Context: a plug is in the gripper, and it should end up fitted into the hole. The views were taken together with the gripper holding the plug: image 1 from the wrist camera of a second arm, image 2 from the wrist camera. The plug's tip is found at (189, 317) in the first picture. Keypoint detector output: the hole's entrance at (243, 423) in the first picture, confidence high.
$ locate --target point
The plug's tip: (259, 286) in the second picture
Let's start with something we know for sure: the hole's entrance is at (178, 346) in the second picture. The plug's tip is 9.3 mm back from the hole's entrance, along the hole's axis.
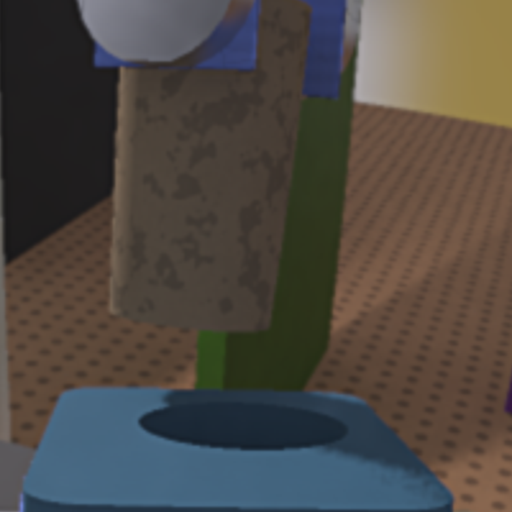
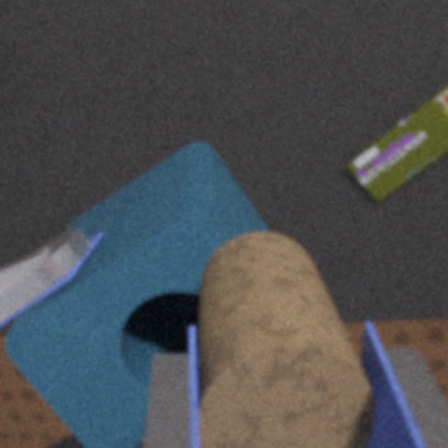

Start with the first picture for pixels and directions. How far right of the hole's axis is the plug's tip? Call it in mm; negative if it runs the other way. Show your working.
Tip at (189, 317), hole at (243, 423)
Gap along the axis ≈ 9.3 mm
Pushed straight in, it lands at (187, 385)
Its miss has a component of 56.9 px left
Scale that way ≈ 8.0 px/mm
Offset = 56.9 / 8.0 = 7.1 mm
=> -7.1
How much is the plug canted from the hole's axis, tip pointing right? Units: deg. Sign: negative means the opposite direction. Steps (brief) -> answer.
Tip at (189, 317)
30 mm back along its center line: (210, 94)
If it were straight, that would be at (193, 93)
The difference has a component of 16.8 px right
At about 7.63 px/mm, that's 16.8 / 7.63 = 2.2 mm
Its tail end leans asin(2.2 / 30) = 4° that way, so its tip points left
=> -4
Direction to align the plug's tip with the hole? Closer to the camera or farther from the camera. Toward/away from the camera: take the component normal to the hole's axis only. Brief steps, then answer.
The first picture: tip at (189, 317), hole at (243, 423)
The second picture: tip at (259, 286), hole at (178, 346)
Let g be the gap along the axis, d the offset away from the first picture's camera, and s the offset to the right in the first picture
s ≈ -7.1 mm
In the first picture it looks 13.9 mm out along the axis: 0.97 g + 0.22 d + 0.01 s = 13.9
In the second picture it looks 13.7 mm across the axis (right is positive): 0.82 d + 0.57 s = 13.7
Solving: g = 9.5 mm, d = 21.6 mm
=> closer
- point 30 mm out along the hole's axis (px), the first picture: (251, 159)
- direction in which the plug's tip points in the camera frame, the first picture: [-0.08, 0.97, 0.25]
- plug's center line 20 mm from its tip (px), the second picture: (270, 340)
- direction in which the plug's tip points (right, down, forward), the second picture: [-0.01, -0.44, 0.90]
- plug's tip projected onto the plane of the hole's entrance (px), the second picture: (256, 268)
